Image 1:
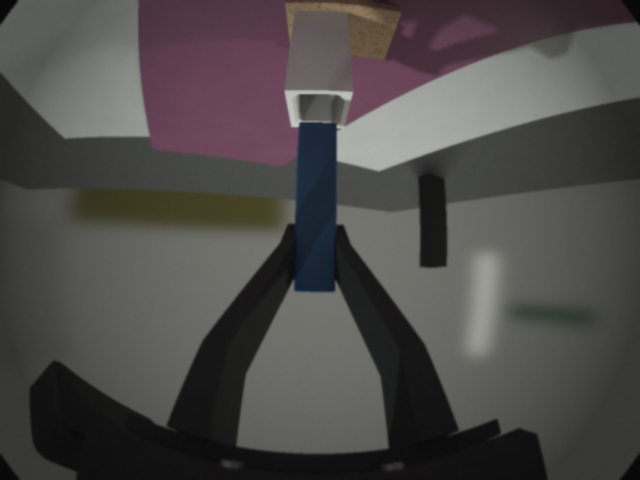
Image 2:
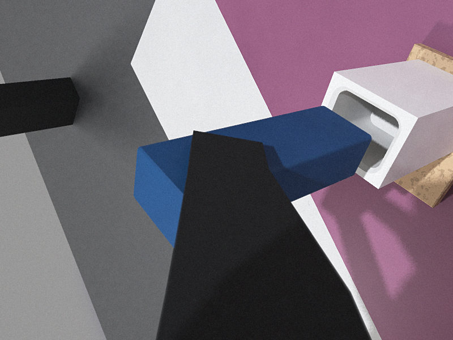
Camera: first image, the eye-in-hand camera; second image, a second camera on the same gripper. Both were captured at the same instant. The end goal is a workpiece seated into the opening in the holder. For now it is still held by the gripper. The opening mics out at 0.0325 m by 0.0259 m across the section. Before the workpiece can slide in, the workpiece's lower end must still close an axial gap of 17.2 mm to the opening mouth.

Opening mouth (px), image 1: (318, 111)
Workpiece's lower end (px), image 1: (317, 132)
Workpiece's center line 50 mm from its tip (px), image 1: (315, 218)
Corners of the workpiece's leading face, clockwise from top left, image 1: (299, 121), (336, 122), (332, 142), (302, 142)
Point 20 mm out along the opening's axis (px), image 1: (317, 139)
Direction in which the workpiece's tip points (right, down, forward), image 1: [0.02, -1.00, 0.03]
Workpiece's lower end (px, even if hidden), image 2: (337, 140)
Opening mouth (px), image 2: (356, 129)
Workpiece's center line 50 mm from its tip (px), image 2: (250, 168)
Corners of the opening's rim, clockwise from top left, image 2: (338, 87), (400, 122), (373, 172), (319, 135)
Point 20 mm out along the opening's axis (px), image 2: (329, 138)
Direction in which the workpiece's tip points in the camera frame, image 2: [0.77, -0.24, 0.59]
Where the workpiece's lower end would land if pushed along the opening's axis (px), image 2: (360, 132)
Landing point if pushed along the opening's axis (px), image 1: (318, 108)
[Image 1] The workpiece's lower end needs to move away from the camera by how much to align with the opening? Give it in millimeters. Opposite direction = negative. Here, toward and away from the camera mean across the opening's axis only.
2.6
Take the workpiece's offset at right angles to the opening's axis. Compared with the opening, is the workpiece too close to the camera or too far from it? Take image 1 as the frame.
Too close
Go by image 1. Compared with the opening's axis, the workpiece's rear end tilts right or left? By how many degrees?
0°
